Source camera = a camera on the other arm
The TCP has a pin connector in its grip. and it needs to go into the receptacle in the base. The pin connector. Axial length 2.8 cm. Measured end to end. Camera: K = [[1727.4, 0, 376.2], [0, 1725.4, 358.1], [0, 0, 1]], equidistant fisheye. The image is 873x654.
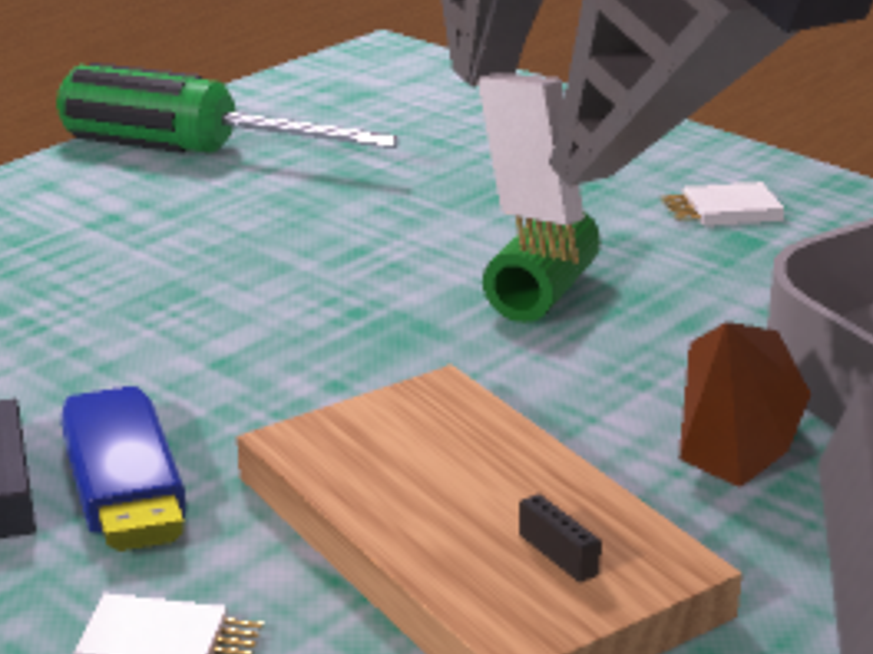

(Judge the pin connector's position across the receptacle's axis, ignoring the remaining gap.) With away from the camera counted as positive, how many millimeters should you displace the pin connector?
-2.9 mm

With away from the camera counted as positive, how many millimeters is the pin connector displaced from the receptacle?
2.9 mm

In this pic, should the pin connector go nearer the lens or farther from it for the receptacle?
Nearer

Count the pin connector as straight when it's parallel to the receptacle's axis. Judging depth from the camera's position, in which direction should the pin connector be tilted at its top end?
Toward the camera's position

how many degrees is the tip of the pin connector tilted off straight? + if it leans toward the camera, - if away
+9°

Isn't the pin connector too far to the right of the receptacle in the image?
No

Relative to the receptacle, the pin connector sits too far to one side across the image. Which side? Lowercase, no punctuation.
left

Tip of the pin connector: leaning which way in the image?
Right

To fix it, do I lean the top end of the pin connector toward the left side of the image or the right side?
Right side

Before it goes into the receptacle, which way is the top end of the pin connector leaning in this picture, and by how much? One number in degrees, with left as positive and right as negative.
11°
